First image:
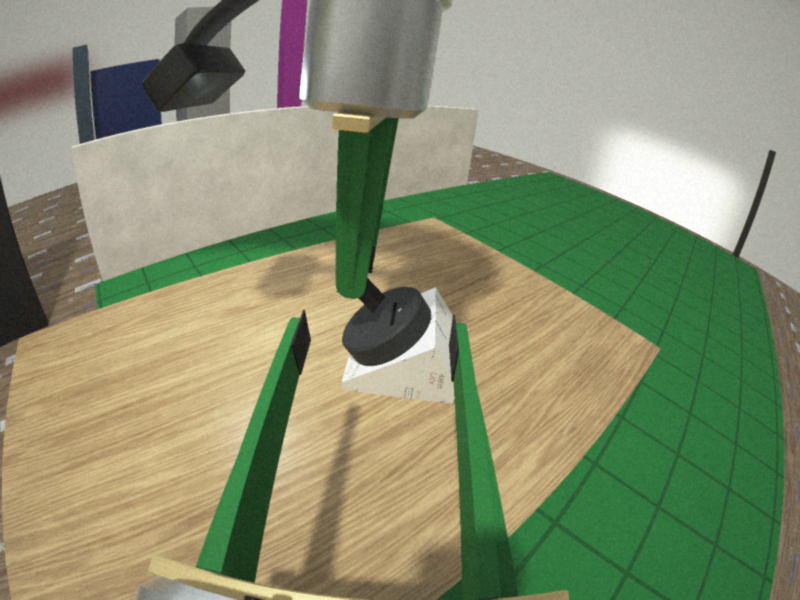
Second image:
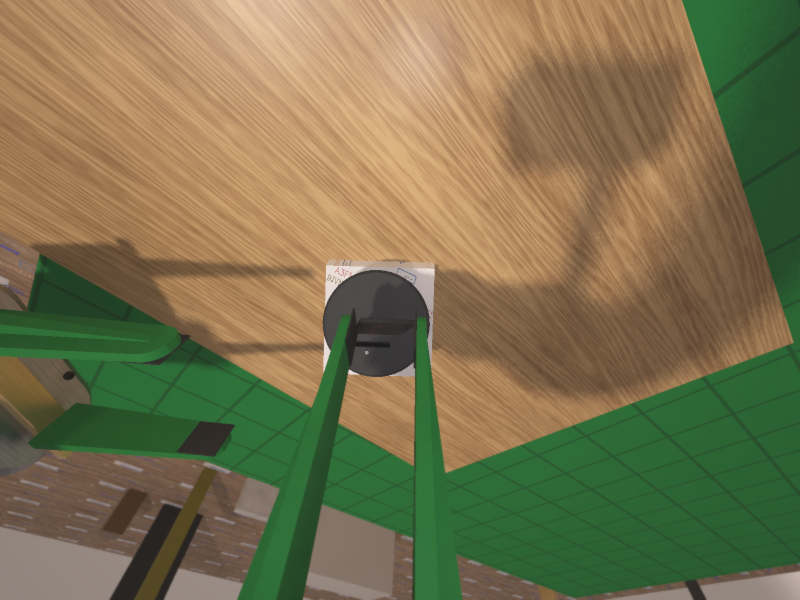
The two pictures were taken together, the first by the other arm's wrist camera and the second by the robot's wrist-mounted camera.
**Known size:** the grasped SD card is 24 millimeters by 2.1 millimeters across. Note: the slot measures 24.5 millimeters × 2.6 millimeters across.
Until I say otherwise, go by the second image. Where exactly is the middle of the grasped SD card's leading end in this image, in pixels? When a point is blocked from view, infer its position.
(377, 332)
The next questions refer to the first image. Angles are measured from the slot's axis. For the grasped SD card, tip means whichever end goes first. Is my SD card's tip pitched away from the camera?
No.
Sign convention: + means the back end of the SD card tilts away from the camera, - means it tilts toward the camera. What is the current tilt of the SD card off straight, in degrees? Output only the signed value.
+20
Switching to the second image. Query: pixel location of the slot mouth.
(367, 344)
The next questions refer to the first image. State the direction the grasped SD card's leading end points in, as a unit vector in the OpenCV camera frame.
[0.68, 0.72, 0.11]
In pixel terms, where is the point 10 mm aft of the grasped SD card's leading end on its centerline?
(368, 292)
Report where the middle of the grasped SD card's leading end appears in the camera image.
(379, 304)
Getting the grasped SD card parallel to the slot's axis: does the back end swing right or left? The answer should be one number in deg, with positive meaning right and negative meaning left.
+8
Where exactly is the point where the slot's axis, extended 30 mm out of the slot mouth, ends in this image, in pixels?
(366, 274)
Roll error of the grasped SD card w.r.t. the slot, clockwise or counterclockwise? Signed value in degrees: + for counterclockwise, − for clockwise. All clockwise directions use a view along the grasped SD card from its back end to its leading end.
0
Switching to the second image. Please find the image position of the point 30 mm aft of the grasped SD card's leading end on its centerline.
(388, 322)
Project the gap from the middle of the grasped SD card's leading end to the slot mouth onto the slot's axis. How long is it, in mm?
6.1 mm
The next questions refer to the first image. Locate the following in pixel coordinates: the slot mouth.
(393, 312)
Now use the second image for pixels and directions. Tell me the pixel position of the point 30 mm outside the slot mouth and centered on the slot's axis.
(357, 355)
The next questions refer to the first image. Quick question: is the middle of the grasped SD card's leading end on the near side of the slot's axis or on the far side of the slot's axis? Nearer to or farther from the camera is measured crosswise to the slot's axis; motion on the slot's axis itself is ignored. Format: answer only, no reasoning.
Far side
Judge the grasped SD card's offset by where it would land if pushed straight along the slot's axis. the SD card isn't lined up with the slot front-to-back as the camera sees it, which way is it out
back, away from the camera
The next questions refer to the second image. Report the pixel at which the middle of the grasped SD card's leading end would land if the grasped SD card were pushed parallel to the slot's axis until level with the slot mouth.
(378, 331)
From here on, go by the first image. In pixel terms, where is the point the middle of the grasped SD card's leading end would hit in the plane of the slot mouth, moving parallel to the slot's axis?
(384, 311)
